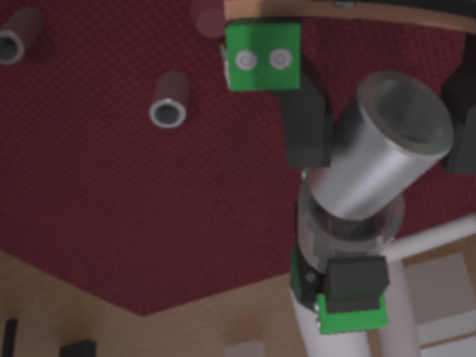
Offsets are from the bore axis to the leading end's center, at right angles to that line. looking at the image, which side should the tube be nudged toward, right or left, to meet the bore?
right

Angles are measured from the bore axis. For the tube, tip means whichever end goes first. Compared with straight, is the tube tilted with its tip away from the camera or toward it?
It's tilted with its tip toward the camera.

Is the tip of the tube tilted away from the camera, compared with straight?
No

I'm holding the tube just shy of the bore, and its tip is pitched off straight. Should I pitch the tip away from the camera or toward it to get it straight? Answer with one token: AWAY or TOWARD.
AWAY

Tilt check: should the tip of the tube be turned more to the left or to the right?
right
